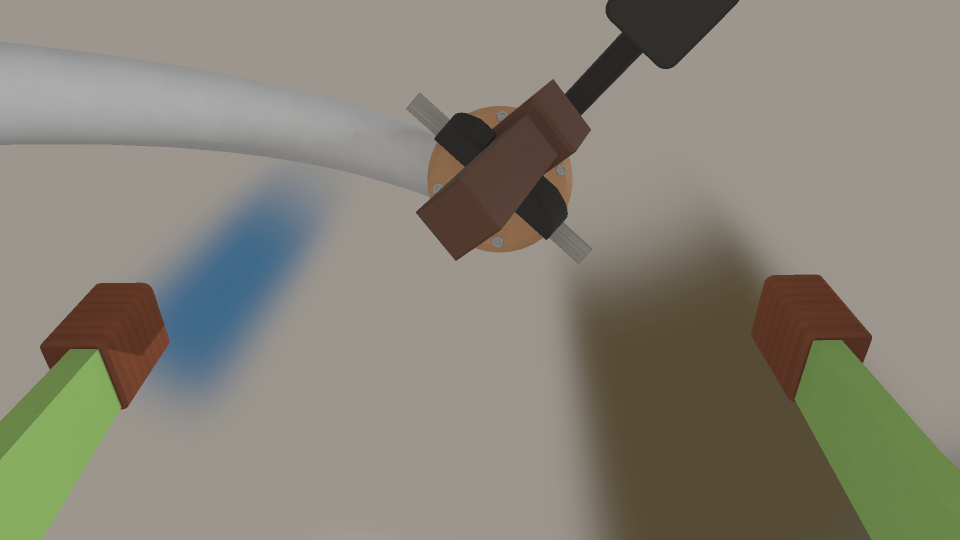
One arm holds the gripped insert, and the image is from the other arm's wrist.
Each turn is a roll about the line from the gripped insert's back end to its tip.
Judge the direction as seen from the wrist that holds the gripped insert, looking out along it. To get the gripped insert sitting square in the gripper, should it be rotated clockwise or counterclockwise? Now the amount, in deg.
Clockwise, 11 degrees
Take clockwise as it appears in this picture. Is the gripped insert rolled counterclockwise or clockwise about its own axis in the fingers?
Clockwise
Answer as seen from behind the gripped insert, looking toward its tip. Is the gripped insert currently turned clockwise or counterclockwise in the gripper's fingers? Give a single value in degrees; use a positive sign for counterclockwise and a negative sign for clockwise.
11
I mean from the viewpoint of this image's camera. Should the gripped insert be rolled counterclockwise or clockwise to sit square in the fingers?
Counterclockwise
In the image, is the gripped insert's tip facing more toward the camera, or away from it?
Toward
